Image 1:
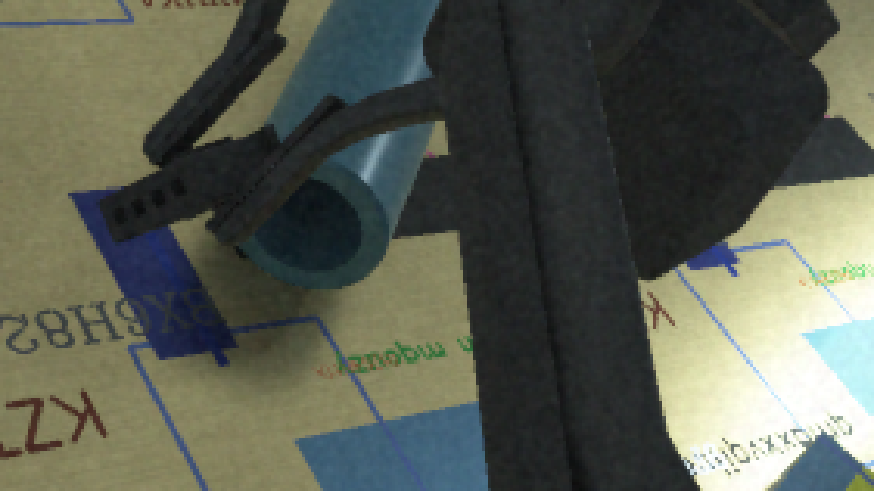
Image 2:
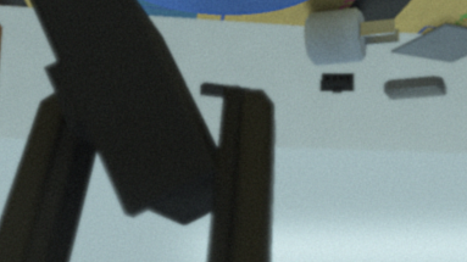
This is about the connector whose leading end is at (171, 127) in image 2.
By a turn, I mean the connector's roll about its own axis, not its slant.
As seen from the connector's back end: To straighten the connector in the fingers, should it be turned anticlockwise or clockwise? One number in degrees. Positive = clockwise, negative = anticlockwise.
27
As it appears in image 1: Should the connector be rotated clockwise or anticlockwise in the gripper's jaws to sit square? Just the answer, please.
anticlockwise
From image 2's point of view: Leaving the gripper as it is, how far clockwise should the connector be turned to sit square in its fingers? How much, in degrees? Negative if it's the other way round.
27
